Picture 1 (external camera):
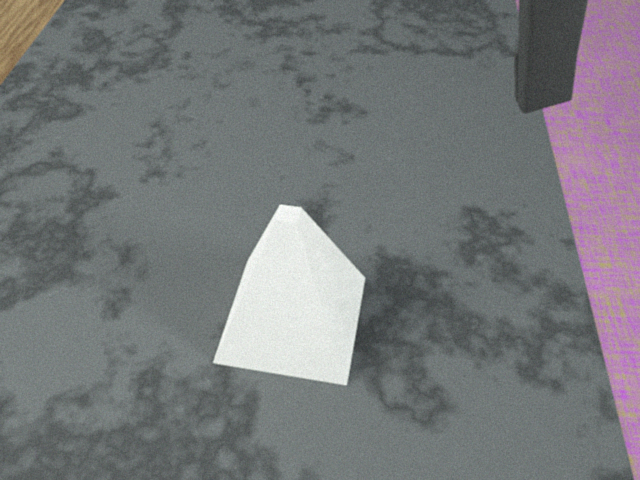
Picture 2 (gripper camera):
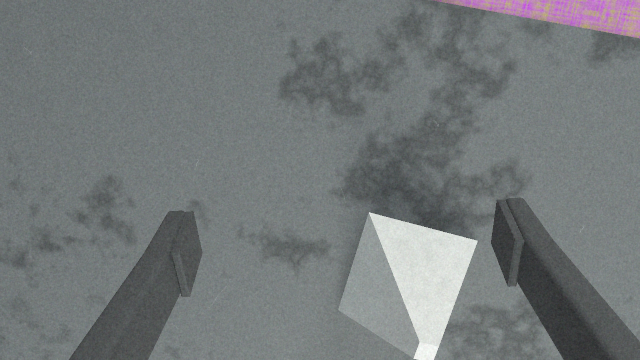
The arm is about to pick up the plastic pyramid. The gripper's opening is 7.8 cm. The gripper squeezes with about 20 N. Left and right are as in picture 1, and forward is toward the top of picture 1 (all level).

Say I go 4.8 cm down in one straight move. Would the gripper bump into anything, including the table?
No
